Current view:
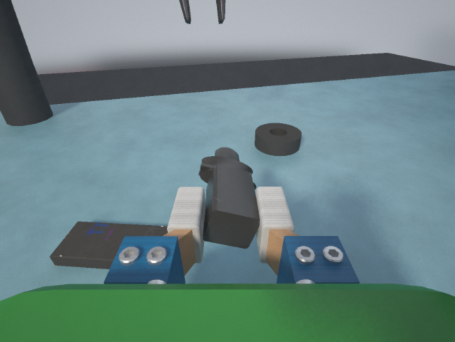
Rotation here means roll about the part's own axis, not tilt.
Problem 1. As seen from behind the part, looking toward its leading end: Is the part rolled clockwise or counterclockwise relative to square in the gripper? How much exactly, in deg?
18° clockwise
